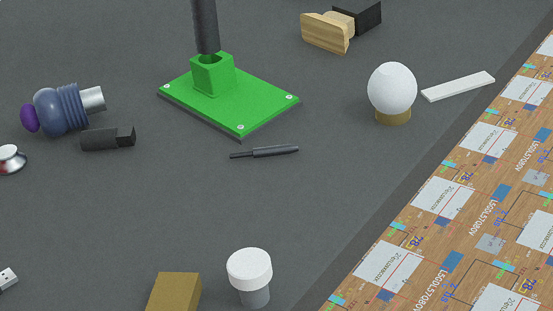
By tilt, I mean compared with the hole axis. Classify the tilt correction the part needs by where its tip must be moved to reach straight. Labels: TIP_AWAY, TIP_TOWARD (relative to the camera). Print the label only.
TIP_AWAY
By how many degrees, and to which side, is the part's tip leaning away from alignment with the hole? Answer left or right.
4 degrees, left
